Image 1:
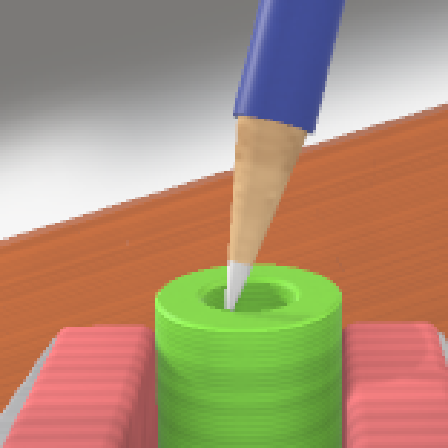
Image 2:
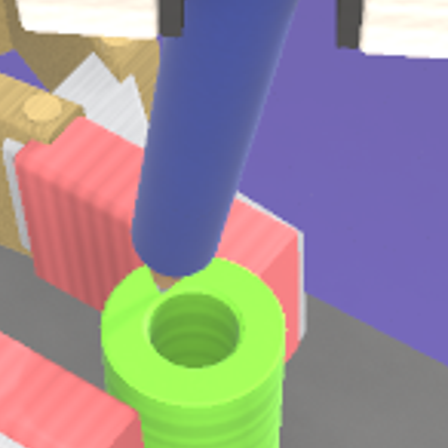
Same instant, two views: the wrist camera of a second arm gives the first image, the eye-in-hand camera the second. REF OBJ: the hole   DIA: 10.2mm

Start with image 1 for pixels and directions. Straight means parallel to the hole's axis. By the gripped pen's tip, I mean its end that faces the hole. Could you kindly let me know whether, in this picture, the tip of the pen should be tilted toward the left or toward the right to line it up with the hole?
The tip should be tilted toward the right.

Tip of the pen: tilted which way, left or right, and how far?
14° to the left

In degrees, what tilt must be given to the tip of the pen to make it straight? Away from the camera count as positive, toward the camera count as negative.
+16°

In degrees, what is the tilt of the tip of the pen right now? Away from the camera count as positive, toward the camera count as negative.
-16°

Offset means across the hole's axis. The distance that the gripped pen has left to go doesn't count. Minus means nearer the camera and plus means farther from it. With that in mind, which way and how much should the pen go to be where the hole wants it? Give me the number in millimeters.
+6 mm

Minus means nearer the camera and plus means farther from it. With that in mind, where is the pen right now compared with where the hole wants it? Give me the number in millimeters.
-6 mm

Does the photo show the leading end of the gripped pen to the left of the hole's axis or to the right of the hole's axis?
Left

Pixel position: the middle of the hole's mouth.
(249, 293)

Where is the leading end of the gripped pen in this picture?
(229, 309)

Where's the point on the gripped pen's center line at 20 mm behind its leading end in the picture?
(273, 123)

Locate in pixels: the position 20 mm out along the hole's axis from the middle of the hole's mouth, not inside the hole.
(247, 113)

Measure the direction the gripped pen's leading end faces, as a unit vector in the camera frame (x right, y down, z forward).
[-0.23, 0.97, -0.12]

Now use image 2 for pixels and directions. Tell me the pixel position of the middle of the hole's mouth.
(193, 326)

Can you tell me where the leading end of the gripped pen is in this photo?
(161, 289)

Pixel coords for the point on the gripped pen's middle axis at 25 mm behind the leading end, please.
(179, 217)

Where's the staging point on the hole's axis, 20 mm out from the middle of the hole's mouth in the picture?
(192, 210)

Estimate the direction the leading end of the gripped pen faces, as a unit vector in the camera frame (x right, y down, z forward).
[-0.20, 0.08, 0.98]

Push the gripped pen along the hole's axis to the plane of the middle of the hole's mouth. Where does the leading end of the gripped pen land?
(161, 291)

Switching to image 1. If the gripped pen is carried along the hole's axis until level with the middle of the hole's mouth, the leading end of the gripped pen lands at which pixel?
(229, 312)

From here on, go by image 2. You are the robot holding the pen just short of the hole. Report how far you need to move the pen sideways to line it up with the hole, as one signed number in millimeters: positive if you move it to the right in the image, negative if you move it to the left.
+3 mm

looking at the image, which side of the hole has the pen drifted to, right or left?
left
